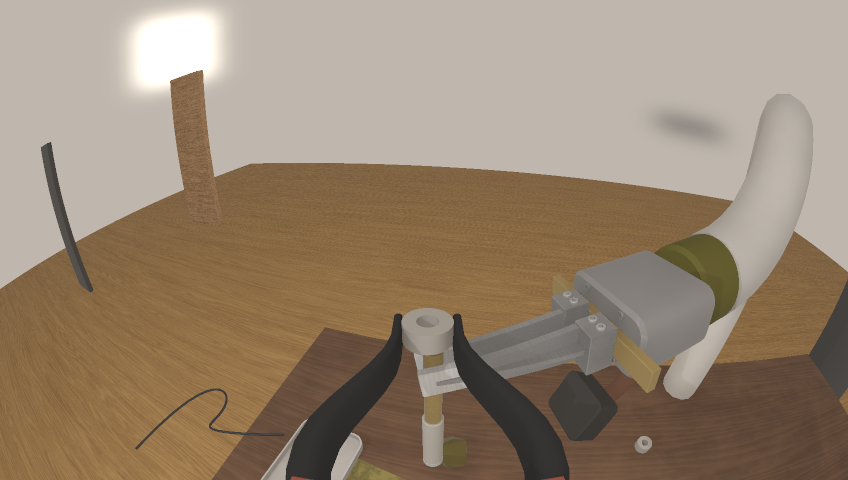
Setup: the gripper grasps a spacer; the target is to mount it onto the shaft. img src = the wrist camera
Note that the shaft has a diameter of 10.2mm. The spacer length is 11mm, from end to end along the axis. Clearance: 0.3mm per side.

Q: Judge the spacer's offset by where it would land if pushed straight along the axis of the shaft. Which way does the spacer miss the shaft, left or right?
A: left
